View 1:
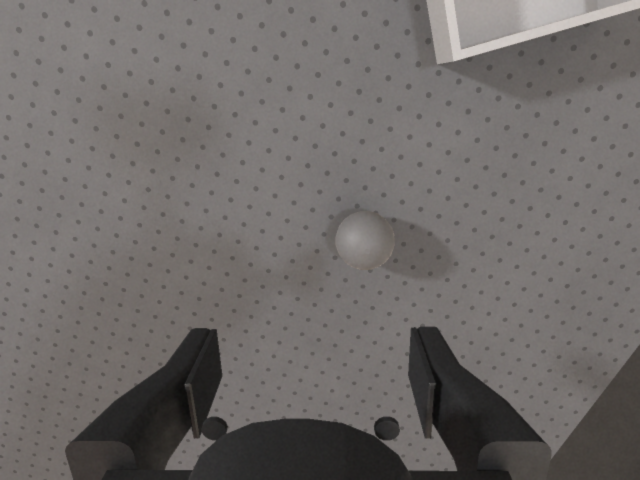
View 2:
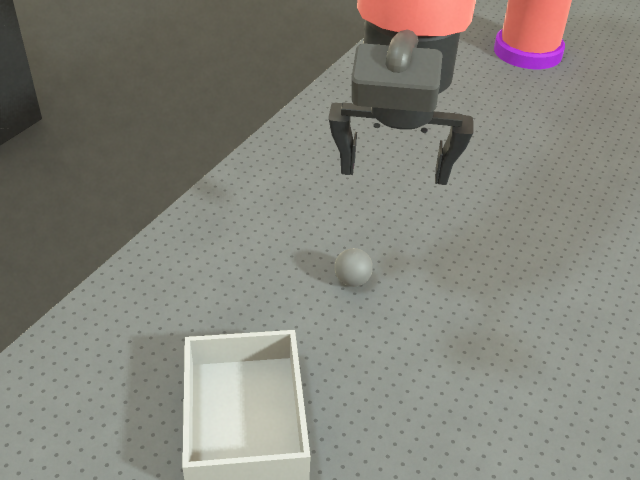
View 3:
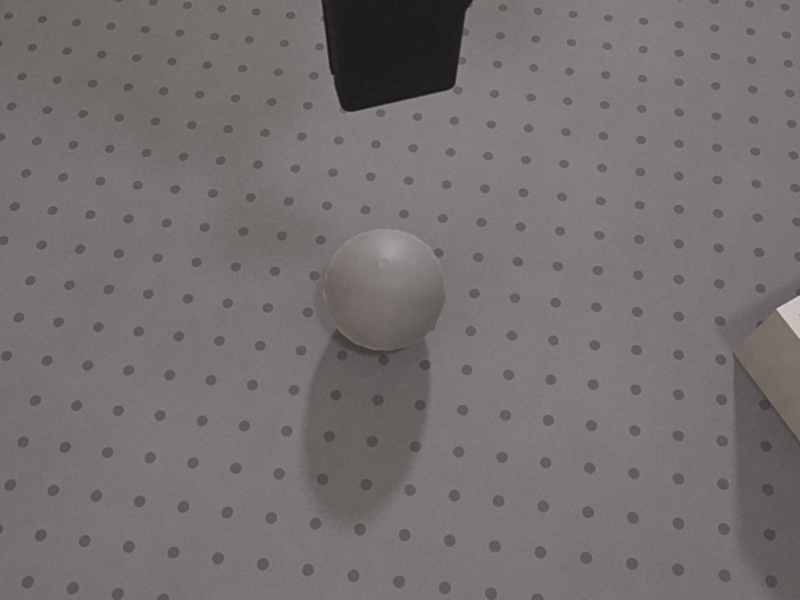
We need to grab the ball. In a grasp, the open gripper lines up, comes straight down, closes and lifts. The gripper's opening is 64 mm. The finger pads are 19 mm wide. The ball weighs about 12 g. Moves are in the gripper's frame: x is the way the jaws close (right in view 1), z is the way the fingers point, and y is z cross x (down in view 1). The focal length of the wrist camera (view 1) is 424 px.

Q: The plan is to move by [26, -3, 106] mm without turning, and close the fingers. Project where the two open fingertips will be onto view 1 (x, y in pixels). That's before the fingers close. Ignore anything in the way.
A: [310, 237] and [423, 235]

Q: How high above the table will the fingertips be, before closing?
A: 20 mm

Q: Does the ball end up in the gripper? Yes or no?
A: Yes
